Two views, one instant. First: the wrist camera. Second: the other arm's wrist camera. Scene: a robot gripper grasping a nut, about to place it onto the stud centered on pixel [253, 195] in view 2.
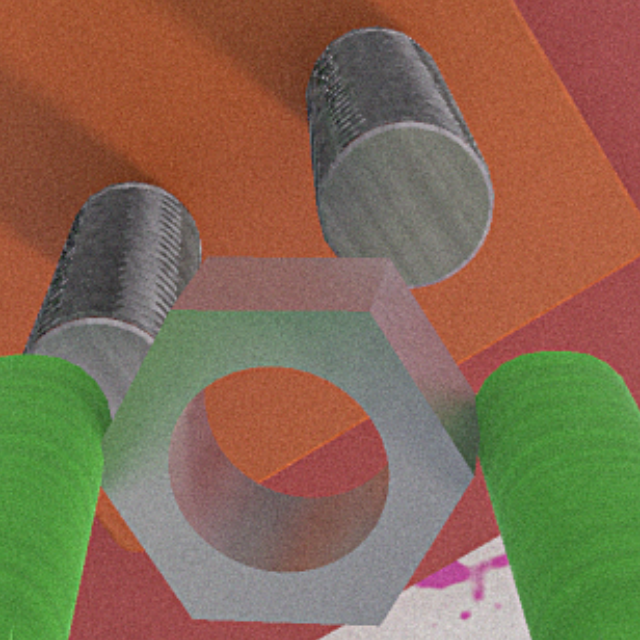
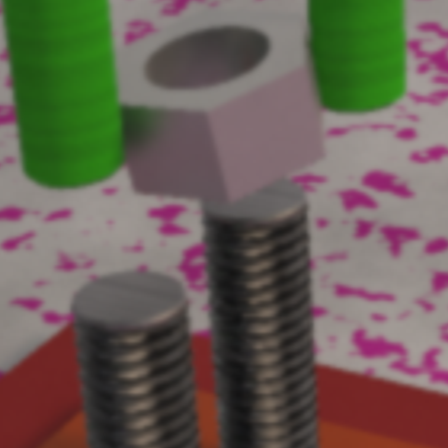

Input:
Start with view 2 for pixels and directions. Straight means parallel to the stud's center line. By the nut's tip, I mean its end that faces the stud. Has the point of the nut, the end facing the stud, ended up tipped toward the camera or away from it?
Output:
Away from it

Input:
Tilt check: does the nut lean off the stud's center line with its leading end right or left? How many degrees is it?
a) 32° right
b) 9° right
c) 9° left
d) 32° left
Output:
b

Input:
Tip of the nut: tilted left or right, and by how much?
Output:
Right by 9°

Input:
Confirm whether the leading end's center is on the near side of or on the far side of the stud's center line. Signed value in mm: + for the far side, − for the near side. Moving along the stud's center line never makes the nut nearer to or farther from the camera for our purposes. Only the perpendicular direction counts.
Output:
-15.6

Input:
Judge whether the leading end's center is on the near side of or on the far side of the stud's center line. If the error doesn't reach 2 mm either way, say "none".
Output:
Near side

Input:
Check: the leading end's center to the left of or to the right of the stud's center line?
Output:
Left
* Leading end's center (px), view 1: [305, 404]
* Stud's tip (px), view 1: [407, 207]
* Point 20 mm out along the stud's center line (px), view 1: [427, 278]
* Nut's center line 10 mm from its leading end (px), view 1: [285, 452]
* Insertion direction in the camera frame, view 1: [-0.02, -0.33, 0.94]
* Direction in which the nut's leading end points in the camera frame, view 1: [0.16, -0.32, 0.93]
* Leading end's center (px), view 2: [229, 148]
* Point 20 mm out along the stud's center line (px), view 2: [245, 63]
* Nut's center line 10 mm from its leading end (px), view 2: [213, 82]
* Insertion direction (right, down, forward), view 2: [0.04, 0.83, 0.56]
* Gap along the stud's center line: 14.4 mm
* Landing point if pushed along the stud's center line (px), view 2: [236, 245]
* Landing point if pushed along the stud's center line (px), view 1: [301, 344]
